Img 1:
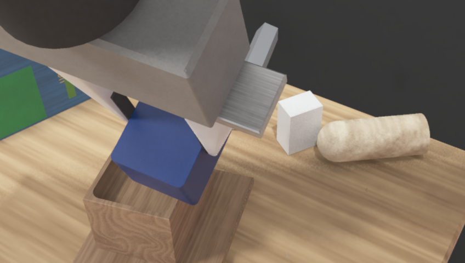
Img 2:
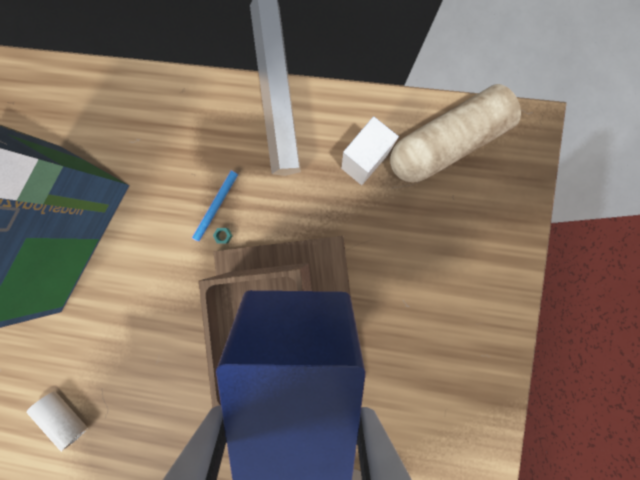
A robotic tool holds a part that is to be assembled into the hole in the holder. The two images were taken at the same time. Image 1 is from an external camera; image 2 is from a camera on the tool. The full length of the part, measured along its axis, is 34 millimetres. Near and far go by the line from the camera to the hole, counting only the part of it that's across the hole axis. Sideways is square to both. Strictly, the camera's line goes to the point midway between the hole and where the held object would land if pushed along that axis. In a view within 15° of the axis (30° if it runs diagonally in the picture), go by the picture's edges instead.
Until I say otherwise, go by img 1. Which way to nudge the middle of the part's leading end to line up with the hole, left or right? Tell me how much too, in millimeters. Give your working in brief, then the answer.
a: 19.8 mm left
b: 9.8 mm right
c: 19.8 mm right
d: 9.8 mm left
Leading end at (184, 147), hole at (148, 165)
Gap along the axis ≈ 18.4 mm
Pushed straight in, it lands at (186, 171)
Its miss has a component of 37.1 px right
Scale that way ≈ 1.87 px/mm
Offset = 37.1 / 1.87 = 19.8 mm
=> a
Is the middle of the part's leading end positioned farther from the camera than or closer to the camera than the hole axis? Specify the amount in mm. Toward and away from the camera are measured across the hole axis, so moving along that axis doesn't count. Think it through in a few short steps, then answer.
Img 1: leading end at (184, 147), hole at (148, 165)
Img 2: leading end at (297, 346), hole at (256, 342)
Let g be the gap along the axis, d the offset away from img 1's camera, and s the offset to the right in img 1
s ≈ 19.9 mm
In img 1 it looks 6.2 mm out along the axis: 0.68 g + 0.73 d - 0.03 s = 6.2
In img 2 it looks 13.6 mm across the axis (right is positive): -0.95 d + 0.31 s = 13.6
Solving: g = 18.4 mm, d = -7.8 mm
=> 7.8 mm closer
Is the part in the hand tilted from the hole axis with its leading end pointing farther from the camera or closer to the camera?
farther
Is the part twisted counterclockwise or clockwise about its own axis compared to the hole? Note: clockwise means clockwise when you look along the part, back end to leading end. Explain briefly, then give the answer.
Across its leading end, its midline runs from (162, 193) to (205, 103)
Matched to the hole, that would run from (169, 195) to (198, 101)
So it's rolled about 9° clockwise
=> clockwise
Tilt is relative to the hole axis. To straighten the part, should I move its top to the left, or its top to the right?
Top to the right
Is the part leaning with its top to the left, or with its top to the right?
Top to the left
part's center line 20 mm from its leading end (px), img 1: (175, 134)
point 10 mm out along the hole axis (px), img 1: (146, 153)
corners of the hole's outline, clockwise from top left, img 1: (133, 123), (203, 137), (166, 214), (89, 196)
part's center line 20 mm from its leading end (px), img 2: (294, 391)
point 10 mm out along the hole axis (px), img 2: (250, 350)
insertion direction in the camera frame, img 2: [0.07, 0.02, 1.00]
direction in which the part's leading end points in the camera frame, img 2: [0.00, -0.41, 0.91]
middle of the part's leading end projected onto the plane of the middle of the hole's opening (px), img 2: (301, 333)
